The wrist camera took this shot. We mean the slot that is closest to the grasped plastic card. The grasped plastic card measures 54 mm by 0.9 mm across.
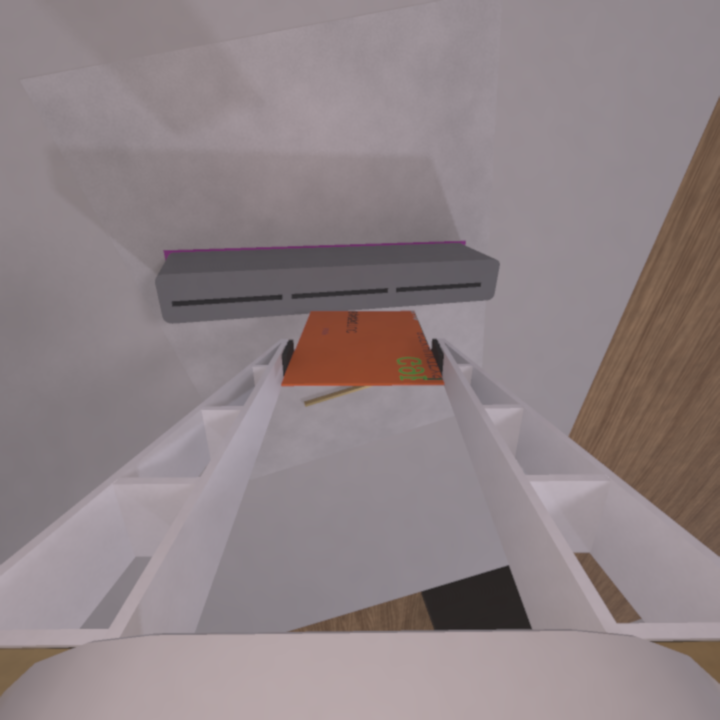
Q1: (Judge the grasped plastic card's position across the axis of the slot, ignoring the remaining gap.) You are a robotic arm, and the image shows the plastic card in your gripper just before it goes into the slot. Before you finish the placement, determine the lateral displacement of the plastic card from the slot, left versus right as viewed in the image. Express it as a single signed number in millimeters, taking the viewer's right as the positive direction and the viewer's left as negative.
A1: +5.5 mm

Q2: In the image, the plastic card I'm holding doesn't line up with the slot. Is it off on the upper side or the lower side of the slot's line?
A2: lower

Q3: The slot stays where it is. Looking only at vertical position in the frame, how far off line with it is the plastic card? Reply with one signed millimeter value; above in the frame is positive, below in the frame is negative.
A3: -2.1 mm

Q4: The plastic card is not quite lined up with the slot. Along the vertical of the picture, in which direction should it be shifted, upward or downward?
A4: Upward

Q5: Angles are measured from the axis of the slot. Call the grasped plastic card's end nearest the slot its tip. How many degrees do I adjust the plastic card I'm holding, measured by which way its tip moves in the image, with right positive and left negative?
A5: -15°

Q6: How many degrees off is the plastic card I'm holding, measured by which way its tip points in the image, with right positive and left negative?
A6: 15°

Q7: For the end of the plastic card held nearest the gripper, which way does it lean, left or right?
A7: left

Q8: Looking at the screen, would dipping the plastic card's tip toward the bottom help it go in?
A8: No

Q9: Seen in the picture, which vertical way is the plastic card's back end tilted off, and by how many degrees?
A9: Up, 5°

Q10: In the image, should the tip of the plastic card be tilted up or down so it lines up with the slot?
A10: up
